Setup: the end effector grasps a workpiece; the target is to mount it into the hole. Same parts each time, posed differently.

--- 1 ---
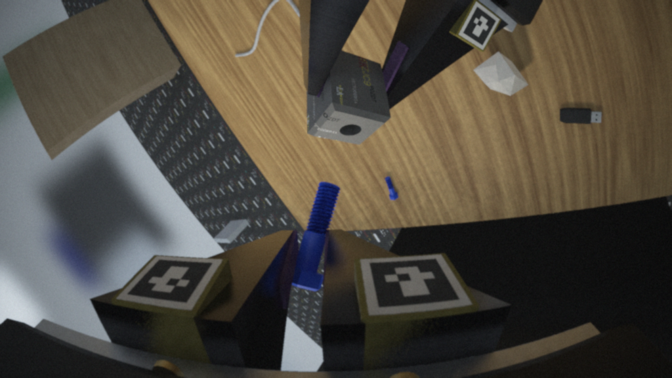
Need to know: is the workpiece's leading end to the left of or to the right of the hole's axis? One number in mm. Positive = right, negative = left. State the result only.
-9.3
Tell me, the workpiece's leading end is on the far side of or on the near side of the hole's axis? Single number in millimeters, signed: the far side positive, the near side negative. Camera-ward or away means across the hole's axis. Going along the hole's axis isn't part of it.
-8.1
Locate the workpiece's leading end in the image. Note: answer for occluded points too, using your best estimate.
(329, 185)
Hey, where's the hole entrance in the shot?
(350, 130)
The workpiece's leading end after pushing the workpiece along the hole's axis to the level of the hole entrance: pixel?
(326, 121)
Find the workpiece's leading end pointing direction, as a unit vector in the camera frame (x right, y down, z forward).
[0.27, -0.93, 0.25]

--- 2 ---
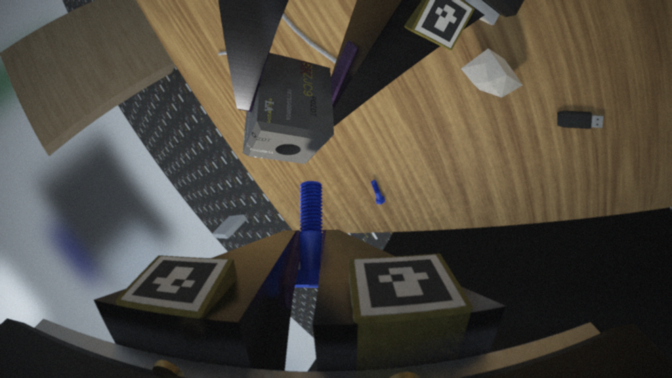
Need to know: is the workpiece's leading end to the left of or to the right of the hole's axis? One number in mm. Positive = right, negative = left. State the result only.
+8.0
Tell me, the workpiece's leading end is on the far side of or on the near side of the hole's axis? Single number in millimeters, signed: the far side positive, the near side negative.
+5.7
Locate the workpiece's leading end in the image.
(311, 184)
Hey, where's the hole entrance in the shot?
(288, 149)
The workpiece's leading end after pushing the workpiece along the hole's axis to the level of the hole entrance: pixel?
(310, 156)
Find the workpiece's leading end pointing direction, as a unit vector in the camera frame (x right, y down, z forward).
[-0.02, -0.94, 0.33]

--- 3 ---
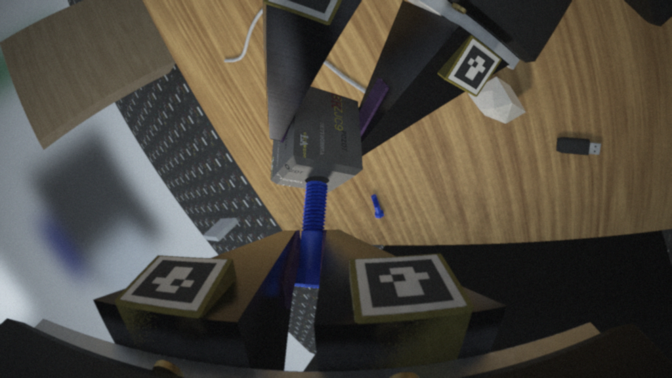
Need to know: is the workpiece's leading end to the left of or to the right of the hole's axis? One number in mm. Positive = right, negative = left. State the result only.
0.0
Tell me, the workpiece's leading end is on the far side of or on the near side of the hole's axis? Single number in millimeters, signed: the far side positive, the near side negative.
-2.3
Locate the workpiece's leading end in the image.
(317, 184)
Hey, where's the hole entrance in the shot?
(317, 180)
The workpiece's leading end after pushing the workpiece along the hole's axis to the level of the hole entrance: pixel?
(317, 178)
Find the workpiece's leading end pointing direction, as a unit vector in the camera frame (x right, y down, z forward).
[0.06, -0.94, 0.34]

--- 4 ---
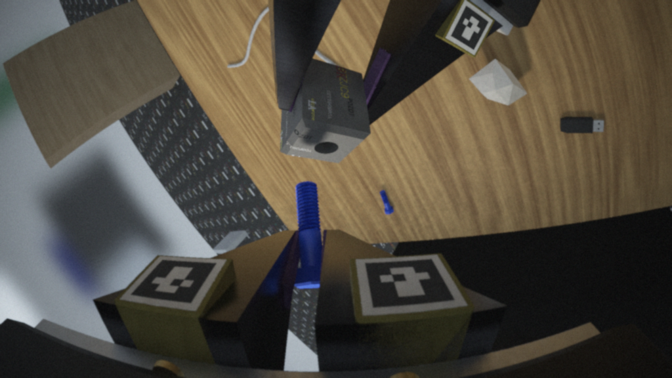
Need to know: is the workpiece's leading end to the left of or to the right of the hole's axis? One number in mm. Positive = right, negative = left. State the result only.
-7.8
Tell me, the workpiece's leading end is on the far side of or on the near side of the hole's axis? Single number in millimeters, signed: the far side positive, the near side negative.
+3.3
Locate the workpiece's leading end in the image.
(306, 185)
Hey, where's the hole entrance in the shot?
(326, 148)
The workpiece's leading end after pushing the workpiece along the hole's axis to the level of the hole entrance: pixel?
(305, 153)
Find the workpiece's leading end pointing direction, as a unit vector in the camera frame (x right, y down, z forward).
[-0.10, -0.91, 0.40]

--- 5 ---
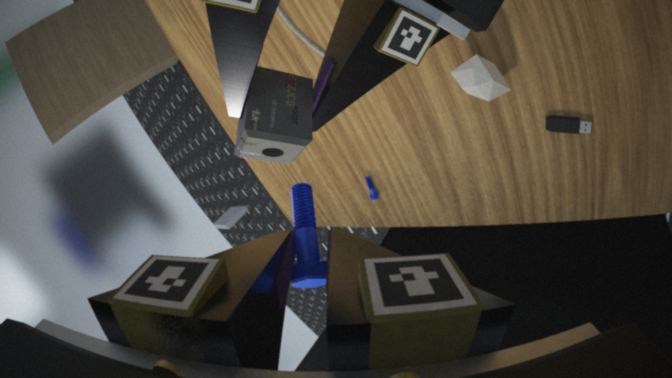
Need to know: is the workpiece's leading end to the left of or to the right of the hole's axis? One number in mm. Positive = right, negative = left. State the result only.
+11.4
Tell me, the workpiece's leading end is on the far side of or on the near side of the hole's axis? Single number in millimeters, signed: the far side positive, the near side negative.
-4.9
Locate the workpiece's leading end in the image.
(301, 188)
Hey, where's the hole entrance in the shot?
(272, 152)
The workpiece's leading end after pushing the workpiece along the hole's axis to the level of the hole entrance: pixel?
(302, 148)
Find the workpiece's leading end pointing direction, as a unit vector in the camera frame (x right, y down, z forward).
[-0.14, -0.84, 0.52]

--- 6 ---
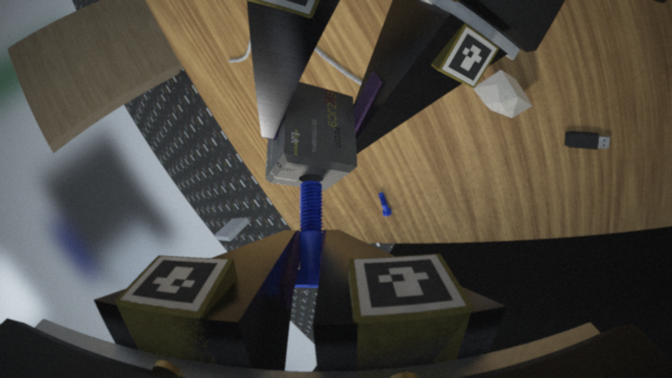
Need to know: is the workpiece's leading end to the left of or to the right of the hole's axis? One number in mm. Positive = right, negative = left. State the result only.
0.0
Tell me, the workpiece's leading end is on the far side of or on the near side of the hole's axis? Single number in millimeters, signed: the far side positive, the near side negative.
0.0
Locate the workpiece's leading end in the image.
(311, 184)
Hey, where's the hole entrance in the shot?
(311, 178)
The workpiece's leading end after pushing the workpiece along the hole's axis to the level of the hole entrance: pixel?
(311, 178)
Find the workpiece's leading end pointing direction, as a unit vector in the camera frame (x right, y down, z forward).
[-0.02, -0.94, 0.33]
